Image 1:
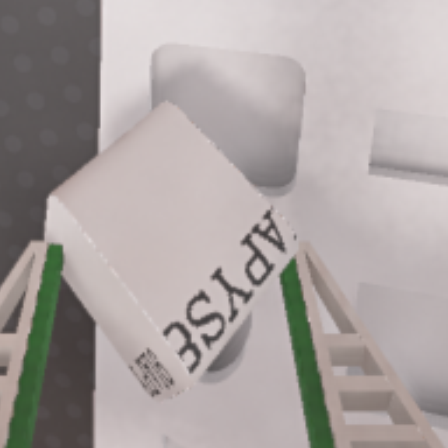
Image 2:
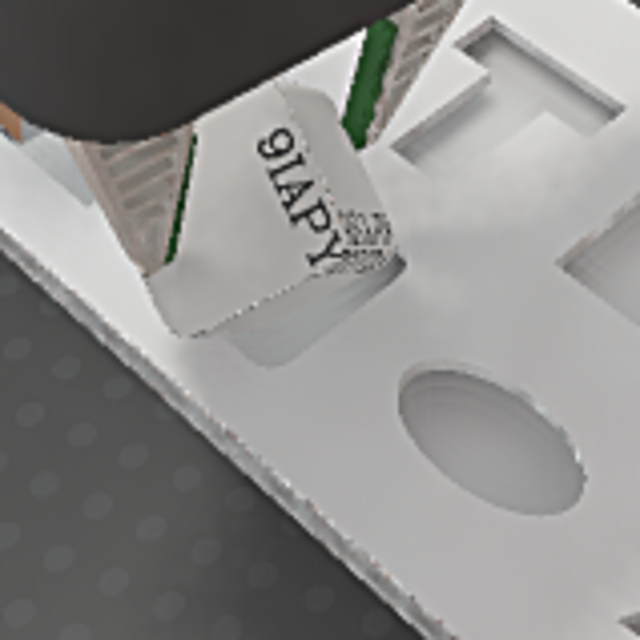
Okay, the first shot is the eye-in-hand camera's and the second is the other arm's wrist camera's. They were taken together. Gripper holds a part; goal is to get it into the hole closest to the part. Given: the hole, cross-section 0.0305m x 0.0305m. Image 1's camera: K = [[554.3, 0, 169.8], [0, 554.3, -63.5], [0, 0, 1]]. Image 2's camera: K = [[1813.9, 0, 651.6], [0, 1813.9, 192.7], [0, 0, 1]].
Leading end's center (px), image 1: (208, 196)
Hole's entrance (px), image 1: (222, 121)
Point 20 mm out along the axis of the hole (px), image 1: (211, 184)
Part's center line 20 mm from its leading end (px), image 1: (119, 287)
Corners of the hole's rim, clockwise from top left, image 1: (150, 40), (308, 58), (294, 200), (145, 177)
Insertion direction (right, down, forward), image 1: [0.19, -0.20, 0.96]
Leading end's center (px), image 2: (279, 209)
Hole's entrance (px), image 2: (283, 266)
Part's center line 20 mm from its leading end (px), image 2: (228, 205)
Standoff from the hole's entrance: 17.7 mm
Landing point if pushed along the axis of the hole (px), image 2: (297, 282)
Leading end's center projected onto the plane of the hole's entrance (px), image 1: (219, 139)
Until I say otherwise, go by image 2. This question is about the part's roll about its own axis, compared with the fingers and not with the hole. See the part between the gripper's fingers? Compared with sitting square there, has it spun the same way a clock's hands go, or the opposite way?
It has spun the same way as a clock's hands, by 15.6°.
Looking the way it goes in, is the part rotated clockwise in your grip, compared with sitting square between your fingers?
Yes
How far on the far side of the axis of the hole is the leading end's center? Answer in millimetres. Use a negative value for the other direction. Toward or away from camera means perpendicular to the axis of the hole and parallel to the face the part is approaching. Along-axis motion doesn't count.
-3.9
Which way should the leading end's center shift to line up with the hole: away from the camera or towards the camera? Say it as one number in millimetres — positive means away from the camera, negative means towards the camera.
3.9
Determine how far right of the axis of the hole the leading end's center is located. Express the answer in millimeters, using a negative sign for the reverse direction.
1.5
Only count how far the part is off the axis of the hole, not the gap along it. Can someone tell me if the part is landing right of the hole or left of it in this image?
It's landing right of it.
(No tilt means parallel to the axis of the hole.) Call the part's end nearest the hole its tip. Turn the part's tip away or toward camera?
toward
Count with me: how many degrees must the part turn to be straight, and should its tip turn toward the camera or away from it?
34.7 degrees, toward the camera.
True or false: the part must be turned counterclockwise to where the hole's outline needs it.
True
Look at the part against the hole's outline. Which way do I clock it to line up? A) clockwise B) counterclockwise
B
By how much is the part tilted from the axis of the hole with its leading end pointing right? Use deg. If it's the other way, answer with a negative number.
19.7
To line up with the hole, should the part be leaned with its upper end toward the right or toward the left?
Its upper end should be leaned toward the right.
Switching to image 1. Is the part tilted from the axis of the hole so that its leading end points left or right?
Right
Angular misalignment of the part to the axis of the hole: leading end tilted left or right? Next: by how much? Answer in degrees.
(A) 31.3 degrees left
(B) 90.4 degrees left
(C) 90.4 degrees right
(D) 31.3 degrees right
D
